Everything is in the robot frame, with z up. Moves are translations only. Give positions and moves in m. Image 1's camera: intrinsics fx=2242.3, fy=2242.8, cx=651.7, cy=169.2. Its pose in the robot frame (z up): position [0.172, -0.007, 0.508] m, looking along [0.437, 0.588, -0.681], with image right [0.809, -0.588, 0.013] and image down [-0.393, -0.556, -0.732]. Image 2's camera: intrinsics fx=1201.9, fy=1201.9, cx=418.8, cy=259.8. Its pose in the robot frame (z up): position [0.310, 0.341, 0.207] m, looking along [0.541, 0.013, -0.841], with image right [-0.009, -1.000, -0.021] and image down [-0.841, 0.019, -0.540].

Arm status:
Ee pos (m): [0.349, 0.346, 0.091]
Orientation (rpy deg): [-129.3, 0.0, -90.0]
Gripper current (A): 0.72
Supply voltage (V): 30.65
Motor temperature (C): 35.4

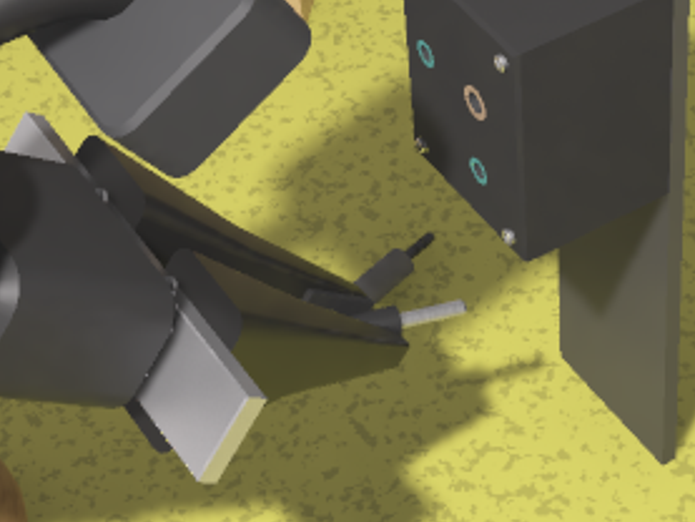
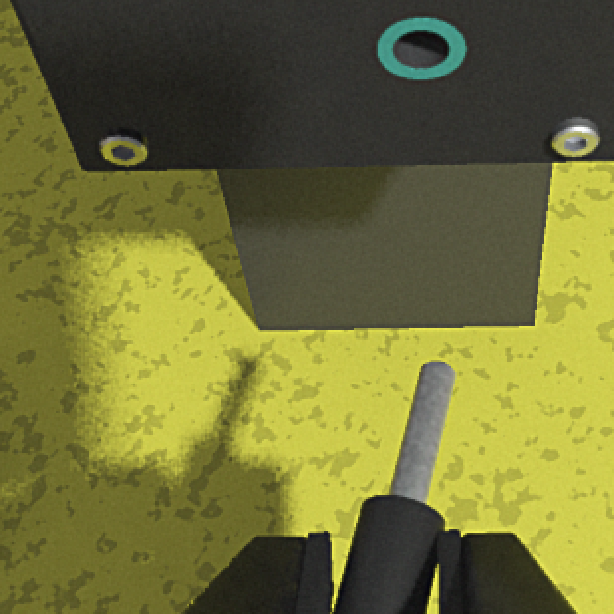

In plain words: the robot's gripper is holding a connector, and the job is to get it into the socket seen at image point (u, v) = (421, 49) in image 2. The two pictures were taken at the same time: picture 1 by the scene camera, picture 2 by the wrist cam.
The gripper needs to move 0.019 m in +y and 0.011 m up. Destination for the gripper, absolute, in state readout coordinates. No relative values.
[0.349, 0.365, 0.102]

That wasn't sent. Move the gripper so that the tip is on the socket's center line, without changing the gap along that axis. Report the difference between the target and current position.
[0.000, 0.001, 0.043]
